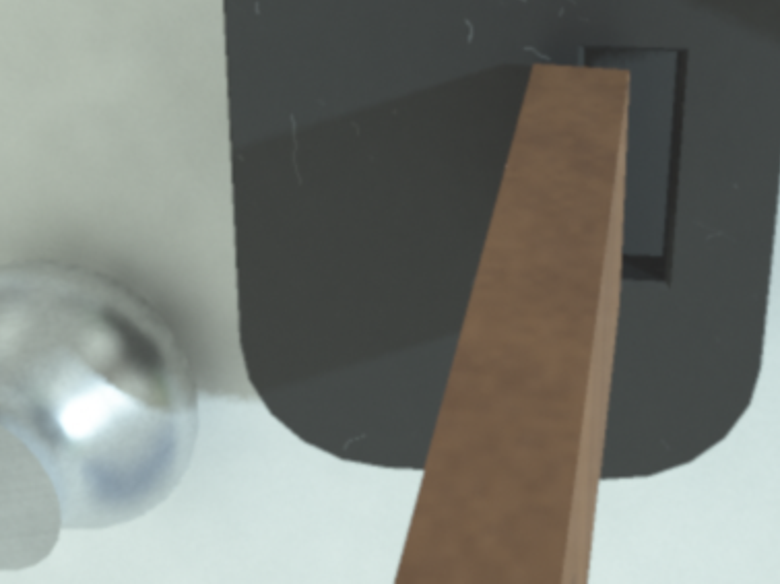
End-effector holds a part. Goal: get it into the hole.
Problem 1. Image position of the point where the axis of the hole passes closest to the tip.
[626, 180]

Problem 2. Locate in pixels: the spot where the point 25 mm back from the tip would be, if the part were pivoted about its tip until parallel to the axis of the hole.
[580, 315]

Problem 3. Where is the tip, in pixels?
[578, 180]

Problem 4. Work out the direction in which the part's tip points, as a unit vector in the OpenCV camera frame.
[0.16, -0.36, 0.92]

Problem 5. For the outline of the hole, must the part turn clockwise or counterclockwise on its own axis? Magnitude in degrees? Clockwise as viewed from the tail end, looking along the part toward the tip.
1° clockwise

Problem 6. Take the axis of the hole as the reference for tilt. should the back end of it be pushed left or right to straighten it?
right

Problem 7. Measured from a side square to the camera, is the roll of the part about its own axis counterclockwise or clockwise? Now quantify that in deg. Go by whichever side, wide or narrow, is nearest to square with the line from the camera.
7° counterclockwise

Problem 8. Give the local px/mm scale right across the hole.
9.2

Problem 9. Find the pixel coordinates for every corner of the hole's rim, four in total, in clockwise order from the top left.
[584, 50], [682, 54], [665, 284], [573, 280]

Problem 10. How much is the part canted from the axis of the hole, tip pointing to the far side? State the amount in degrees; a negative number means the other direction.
+1

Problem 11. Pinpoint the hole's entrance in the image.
[626, 171]

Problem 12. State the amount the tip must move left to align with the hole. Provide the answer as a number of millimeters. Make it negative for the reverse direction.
-5

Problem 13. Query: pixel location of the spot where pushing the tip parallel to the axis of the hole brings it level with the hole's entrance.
[578, 171]

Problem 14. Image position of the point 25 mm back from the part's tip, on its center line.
[555, 312]
